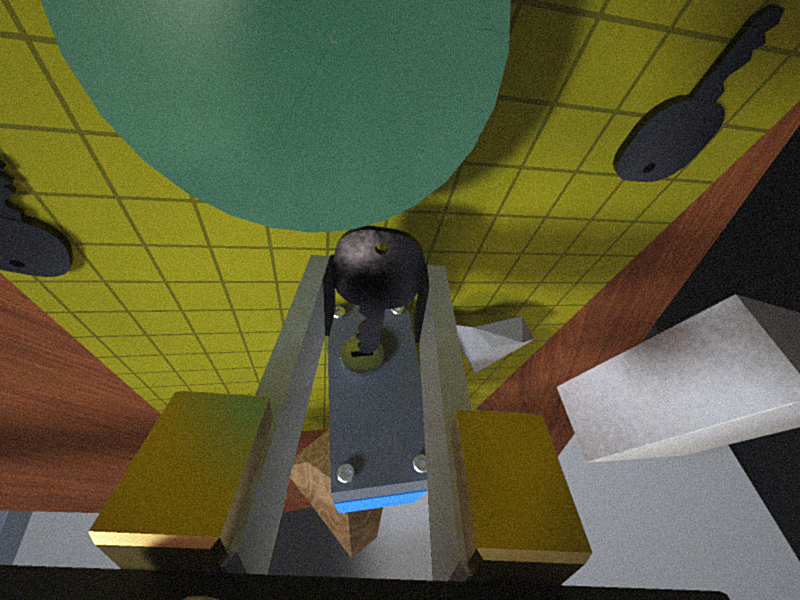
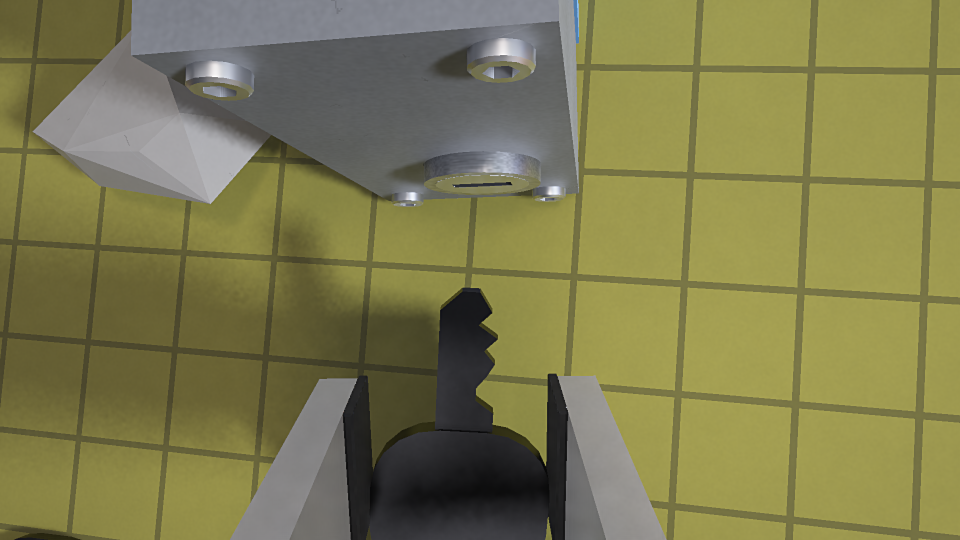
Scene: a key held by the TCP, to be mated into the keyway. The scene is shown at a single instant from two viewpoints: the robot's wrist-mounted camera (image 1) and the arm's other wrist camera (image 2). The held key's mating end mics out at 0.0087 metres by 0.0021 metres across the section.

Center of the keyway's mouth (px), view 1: (362, 353)
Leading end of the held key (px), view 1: (365, 351)
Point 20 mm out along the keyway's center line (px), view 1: (362, 329)
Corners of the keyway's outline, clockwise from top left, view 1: (351, 351), (372, 349), (373, 355), (351, 357)
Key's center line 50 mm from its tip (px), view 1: (384, 229)
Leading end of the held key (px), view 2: (471, 289)
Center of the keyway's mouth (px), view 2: (482, 184)
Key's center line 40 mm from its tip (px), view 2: (458, 528)
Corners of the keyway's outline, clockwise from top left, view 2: (451, 184), (510, 181), (512, 184), (455, 187)
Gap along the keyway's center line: 16.9 mm
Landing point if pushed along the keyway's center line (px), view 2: (470, 175)
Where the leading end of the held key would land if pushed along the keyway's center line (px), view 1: (364, 369)

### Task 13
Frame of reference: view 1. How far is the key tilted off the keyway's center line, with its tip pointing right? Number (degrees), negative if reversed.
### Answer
-5

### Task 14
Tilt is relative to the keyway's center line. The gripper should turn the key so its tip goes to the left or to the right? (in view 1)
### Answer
So the tip goes to the right.

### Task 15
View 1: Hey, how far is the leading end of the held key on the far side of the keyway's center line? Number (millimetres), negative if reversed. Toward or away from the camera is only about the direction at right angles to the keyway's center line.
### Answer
-7.4

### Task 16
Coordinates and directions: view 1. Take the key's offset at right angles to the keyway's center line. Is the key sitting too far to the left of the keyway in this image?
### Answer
No

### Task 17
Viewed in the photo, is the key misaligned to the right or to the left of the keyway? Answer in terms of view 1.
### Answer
Right

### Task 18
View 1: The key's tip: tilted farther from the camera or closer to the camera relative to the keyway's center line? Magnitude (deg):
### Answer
Closer, 19°
